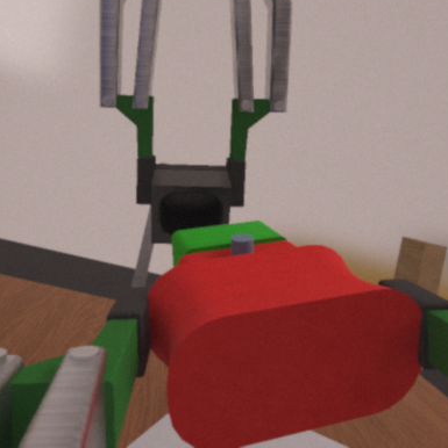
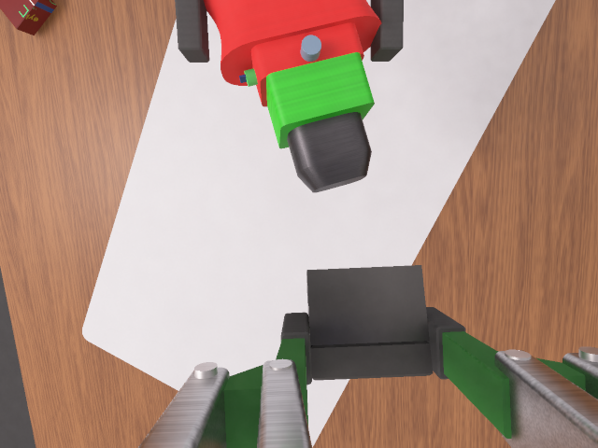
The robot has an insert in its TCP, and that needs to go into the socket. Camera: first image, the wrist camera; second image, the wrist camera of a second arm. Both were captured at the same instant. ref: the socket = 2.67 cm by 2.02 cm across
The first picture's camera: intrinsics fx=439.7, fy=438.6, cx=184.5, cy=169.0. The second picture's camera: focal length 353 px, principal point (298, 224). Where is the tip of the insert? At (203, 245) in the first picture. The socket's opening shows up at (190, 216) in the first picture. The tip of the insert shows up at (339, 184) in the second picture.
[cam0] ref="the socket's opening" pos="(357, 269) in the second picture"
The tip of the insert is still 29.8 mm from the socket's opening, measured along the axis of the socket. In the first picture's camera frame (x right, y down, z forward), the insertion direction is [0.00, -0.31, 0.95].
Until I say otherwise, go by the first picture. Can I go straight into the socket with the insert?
No. Tilt the insert's back end 14° left and 8° farther from the camera, pivoting on its tip. Twist it 4° clockwise, as seen from its back end. Shift the insert 0.4 cm left and 0.1 cm farther from the camera. Then push it straight in.
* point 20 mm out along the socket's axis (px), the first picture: (190, 237)
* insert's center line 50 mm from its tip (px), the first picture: (255, 308)
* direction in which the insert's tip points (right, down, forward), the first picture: [-0.23, -0.16, 0.96]
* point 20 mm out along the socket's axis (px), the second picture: (353, 212)
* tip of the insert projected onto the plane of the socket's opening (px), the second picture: (344, 270)
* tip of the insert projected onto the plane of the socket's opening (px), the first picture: (200, 213)
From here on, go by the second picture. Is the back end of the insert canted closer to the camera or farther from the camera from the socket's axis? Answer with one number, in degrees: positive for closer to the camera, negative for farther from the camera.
11
